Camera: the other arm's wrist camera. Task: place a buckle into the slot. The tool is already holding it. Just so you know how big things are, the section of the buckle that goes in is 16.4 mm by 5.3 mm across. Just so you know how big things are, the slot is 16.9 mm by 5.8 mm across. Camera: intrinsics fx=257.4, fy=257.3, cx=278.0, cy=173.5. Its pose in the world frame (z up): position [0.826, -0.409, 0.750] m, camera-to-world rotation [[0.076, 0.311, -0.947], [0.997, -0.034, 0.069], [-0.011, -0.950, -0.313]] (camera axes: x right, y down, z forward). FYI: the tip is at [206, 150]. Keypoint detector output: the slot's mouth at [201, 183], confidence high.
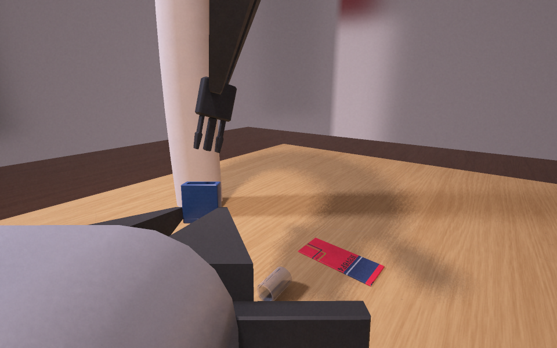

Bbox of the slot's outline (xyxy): [185, 182, 216, 184]
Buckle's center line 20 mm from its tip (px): [213, 117]
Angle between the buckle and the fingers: 0.0 degrees
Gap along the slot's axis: 19.8 mm
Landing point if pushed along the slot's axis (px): [208, 183]
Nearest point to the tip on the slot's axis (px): [199, 150]
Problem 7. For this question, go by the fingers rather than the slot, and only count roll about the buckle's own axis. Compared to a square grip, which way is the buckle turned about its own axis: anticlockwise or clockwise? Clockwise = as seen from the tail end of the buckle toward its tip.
Anticlockwise
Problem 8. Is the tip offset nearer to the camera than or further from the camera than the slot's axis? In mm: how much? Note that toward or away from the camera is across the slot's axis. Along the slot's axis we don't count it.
Can't tell exactly from this view: somewhere between 4.0 mm nearer and 9.0 mm further. A closer look or another angle would help.
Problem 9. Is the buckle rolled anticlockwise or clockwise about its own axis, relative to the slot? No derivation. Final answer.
Anticlockwise
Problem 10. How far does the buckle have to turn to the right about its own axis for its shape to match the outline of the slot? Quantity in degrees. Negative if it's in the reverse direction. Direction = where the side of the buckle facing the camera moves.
-34.6
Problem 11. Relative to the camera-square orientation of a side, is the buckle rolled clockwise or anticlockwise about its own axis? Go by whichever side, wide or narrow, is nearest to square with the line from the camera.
Anticlockwise
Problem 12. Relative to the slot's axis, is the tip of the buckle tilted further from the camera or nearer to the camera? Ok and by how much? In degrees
0.1 degrees nearer
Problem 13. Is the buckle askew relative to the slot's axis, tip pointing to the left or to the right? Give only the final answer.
Left
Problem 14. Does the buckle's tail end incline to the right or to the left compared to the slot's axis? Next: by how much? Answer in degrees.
12.8 degrees right
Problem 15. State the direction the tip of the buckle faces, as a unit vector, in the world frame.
[0.19, -0.24, -0.95]
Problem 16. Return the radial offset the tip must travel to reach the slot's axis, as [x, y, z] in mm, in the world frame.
[-0.4, -4.3, 0.0]
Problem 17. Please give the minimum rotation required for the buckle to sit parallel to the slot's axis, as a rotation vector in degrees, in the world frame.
[12, 3, 2]
